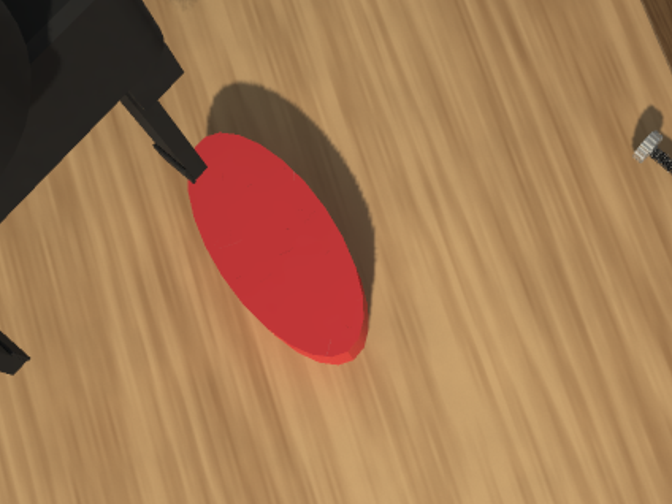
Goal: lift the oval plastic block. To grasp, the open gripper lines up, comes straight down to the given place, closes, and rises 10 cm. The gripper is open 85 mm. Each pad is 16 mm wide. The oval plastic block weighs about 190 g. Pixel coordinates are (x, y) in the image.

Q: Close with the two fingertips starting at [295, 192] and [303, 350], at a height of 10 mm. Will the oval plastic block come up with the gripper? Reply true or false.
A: false
